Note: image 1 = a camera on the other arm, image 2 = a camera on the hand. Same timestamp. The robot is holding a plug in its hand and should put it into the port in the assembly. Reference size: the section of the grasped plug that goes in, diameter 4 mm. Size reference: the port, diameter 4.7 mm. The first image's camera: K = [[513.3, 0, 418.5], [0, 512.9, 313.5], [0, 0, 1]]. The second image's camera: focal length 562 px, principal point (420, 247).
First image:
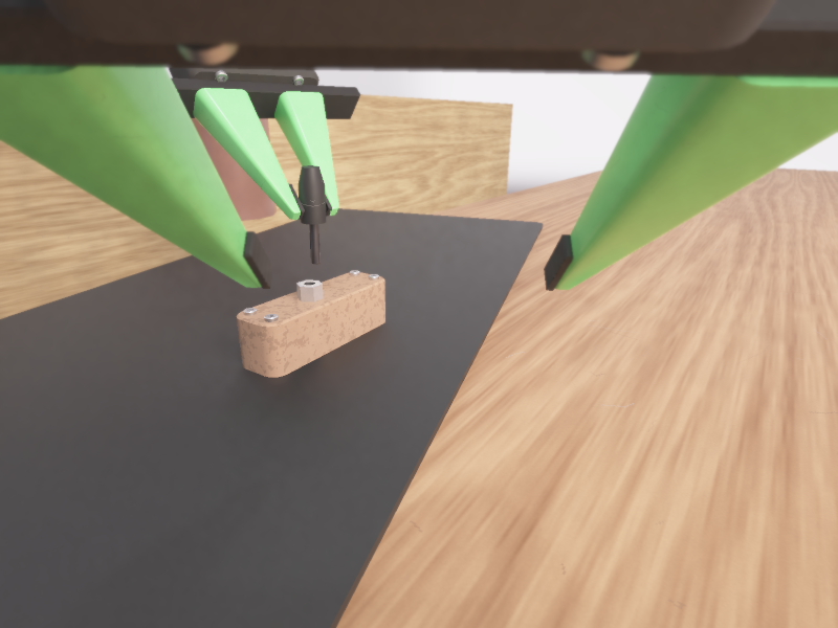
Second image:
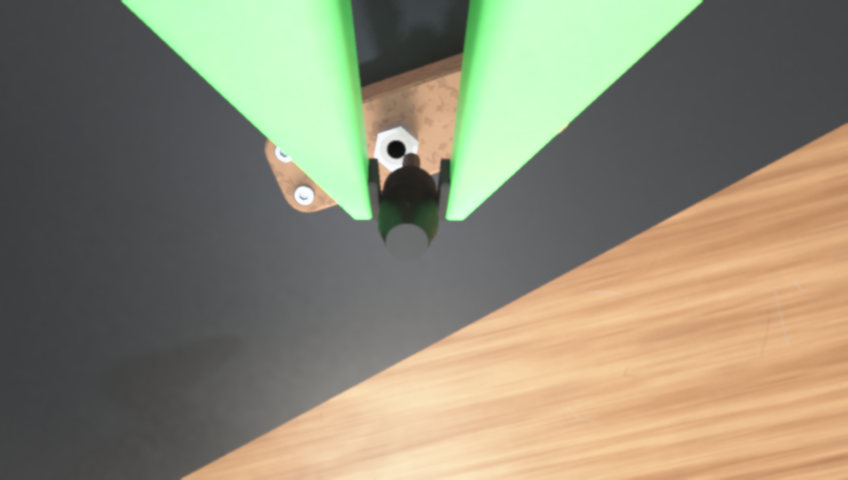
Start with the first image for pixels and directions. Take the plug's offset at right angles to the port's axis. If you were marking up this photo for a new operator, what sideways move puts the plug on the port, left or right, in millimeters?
Left, 3.2 mm
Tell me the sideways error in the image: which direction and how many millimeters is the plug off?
Right, 3.2 mm
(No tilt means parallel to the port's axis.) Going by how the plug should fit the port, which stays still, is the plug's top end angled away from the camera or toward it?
The top end is angled 3 degrees toward the camera.
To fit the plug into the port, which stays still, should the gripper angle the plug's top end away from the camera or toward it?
Angle the top end 3 degrees away from the camera.
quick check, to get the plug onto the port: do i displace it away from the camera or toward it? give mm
toward the camera, 1.5 mm
